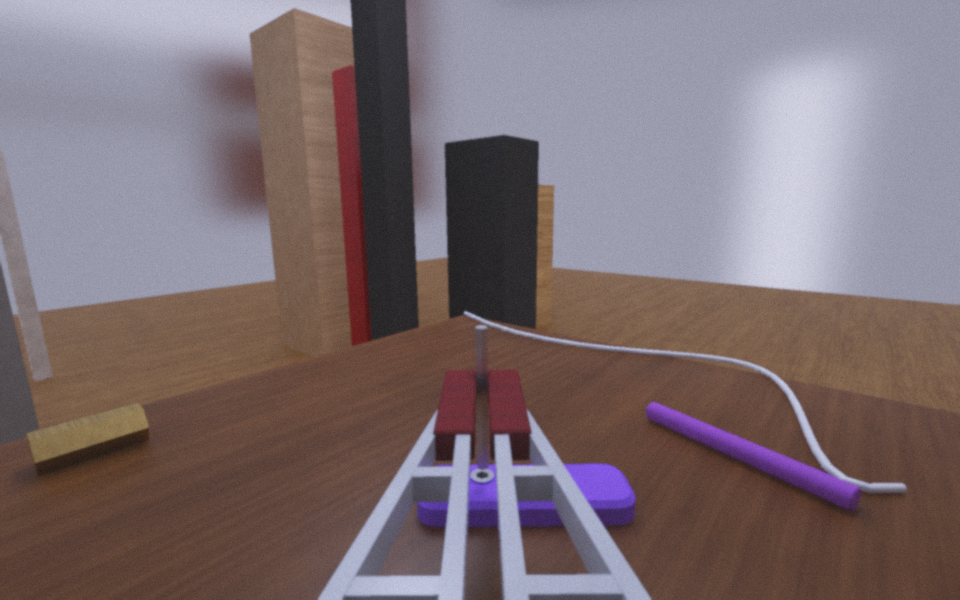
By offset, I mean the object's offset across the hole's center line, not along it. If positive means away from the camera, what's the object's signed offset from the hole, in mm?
-5 mm
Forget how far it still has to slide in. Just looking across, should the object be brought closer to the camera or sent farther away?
farther away
